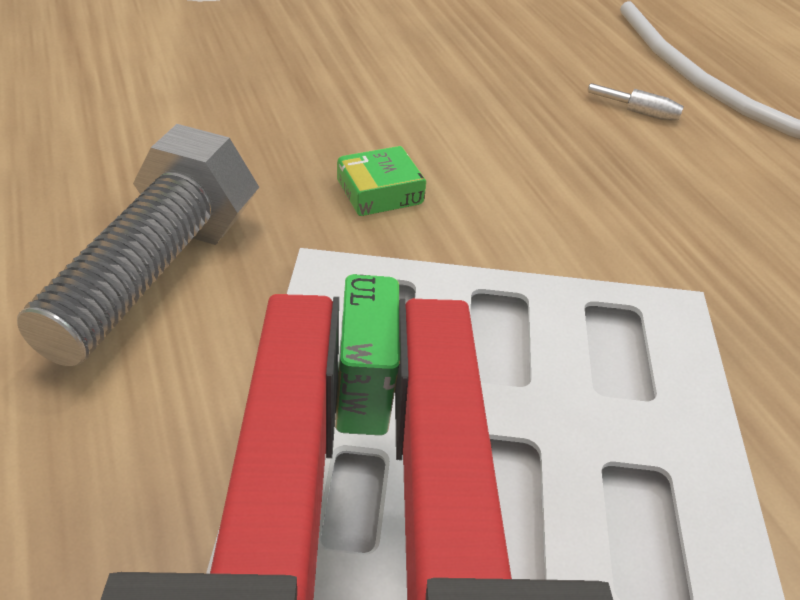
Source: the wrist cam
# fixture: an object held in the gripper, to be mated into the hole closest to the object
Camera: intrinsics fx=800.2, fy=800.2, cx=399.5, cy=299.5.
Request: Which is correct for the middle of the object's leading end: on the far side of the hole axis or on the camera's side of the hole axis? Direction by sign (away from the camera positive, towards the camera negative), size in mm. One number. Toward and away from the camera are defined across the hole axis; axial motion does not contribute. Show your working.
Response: Lower end at (363, 387), hole at (354, 496)
Gap along the axis ≈ 28.0 mm
Pushed straight in, it lands at (359, 464)
Its miss has a component of 32.3 px away from the camera
Scale that way ≈ 3.72 px/mm
Offset = 32.3 / 3.72 = 8.7 mm
Final answer: 8.7

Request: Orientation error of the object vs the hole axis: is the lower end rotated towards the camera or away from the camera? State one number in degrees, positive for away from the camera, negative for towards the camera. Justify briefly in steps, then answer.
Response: Lower end at (363, 387)
20 mm back along its center line: (370, 321)
If it were straight, that would be at (366, 320)
The difference has a component of 0.4 px towards the camera
At about 3.7 px/mm, that's 0.4 / 3.7 = 0.1 mm
Its upper end leans asin(0.1 / 20) = 0° that way
Final answer: 0

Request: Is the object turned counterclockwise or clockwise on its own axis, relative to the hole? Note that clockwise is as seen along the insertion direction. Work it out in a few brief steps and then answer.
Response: Across its lower end, its midline runs from (339, 386) to (386, 389)
Matched to the hole, that would run from (339, 384) to (386, 391)
So it's rolled about 6° counterclockwise
Final answer: counterclockwise

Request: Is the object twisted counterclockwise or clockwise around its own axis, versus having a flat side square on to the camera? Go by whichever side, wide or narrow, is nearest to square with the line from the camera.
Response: counterclockwise
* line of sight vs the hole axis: 32°
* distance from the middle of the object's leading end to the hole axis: 8.7 mm
